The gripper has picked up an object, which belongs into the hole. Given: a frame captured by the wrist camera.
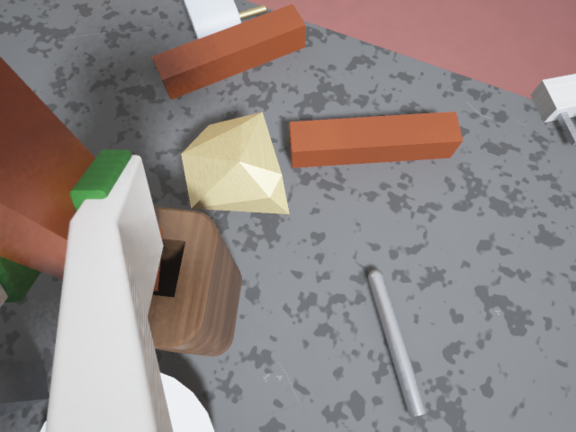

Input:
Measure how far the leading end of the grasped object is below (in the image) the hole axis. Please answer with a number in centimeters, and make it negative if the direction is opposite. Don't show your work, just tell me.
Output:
+0.26
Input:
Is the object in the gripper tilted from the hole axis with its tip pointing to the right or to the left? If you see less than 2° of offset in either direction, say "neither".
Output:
neither
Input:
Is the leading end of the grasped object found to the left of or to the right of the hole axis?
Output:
left
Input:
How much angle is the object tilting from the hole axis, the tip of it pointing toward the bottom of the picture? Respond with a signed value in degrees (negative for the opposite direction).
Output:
-1.1
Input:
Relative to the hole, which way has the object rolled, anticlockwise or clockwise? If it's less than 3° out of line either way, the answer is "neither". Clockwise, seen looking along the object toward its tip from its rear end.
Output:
anticlockwise
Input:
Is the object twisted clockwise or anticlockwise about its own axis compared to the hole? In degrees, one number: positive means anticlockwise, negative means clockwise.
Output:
+6.8
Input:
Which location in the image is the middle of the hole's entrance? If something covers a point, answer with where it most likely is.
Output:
(151, 265)
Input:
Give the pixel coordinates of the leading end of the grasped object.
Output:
(130, 260)
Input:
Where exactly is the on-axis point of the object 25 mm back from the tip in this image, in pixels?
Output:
(91, 235)
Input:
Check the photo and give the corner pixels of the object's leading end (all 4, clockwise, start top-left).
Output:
(105, 233), (161, 233), (156, 289), (97, 289)
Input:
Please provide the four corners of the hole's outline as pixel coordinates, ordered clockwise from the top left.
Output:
(130, 235), (185, 241), (174, 297), (116, 291)
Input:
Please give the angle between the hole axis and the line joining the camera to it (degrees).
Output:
22.9°
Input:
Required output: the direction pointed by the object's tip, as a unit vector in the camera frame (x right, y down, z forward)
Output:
[0.00, 0.33, 0.94]
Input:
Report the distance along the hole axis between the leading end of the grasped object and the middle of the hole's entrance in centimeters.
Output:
1.64 cm
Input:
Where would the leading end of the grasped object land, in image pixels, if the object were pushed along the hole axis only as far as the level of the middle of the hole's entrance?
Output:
(148, 273)
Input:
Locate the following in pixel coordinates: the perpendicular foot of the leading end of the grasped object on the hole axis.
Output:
(134, 251)
